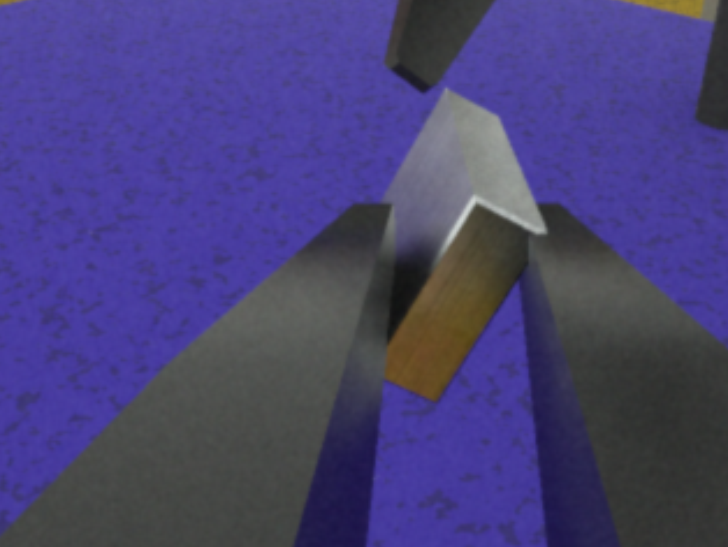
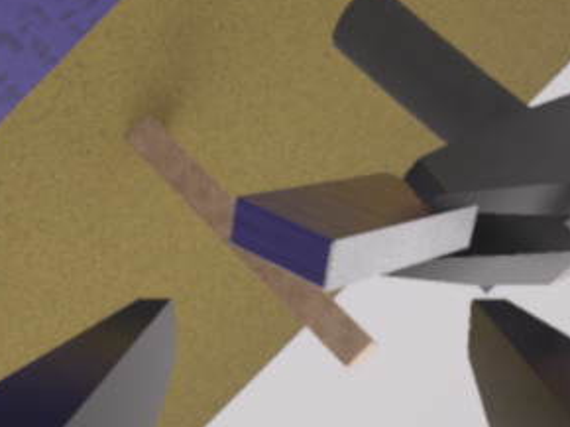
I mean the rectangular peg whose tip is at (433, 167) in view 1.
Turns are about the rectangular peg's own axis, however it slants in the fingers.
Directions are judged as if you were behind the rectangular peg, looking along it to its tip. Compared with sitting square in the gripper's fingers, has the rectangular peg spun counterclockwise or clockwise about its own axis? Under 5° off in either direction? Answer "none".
Clockwise
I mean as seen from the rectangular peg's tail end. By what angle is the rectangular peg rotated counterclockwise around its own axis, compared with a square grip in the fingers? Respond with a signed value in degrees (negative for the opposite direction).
-30
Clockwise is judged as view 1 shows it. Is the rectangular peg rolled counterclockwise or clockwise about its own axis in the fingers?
Clockwise
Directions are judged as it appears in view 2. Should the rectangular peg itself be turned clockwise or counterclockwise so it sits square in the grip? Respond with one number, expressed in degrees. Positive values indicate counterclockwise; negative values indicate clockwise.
-30
